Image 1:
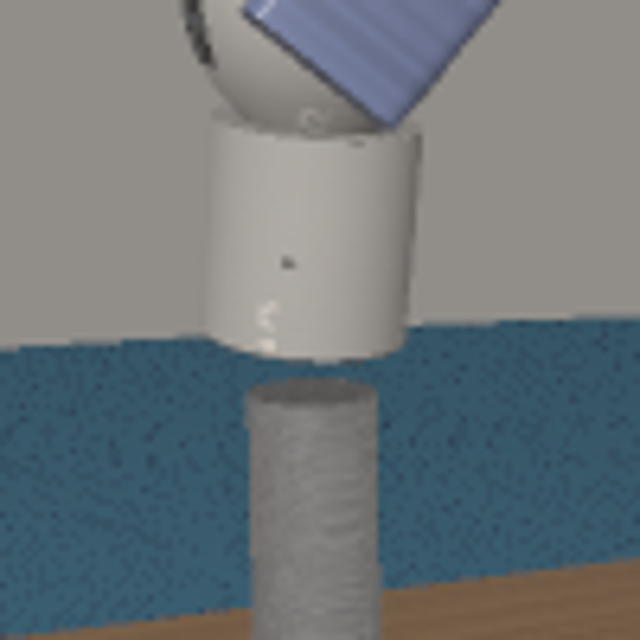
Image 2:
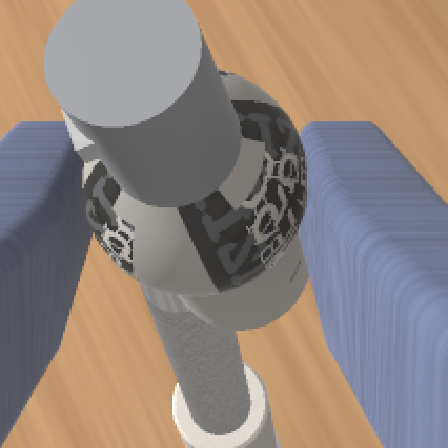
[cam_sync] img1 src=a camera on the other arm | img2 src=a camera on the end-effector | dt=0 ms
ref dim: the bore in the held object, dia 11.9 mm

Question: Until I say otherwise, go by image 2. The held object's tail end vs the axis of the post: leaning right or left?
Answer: Left
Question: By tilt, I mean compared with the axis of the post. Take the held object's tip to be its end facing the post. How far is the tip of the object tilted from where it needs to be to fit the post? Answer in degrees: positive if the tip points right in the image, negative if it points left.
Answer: +7°
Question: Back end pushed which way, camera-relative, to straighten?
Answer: Away from the camera.
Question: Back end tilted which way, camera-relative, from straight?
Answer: Toward the camera.
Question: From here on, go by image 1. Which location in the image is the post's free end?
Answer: (312, 391)
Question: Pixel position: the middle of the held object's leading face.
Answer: (302, 332)
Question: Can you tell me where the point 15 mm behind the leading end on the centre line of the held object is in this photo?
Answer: (313, 165)
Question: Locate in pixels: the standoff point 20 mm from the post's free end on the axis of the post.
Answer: (307, 155)
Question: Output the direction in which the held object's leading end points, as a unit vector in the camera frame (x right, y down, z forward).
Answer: [-0.04, 0.91, 0.42]
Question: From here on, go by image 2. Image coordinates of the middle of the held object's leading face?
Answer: (240, 259)
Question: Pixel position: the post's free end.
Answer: (179, 271)
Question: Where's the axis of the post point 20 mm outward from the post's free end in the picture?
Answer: (161, 210)
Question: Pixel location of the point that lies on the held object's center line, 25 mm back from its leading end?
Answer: (204, 195)
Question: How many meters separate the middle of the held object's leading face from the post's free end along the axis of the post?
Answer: 0.003 m
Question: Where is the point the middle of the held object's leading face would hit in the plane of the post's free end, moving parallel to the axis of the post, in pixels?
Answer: (242, 269)
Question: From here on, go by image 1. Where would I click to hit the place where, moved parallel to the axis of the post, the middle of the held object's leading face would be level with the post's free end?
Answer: (303, 371)
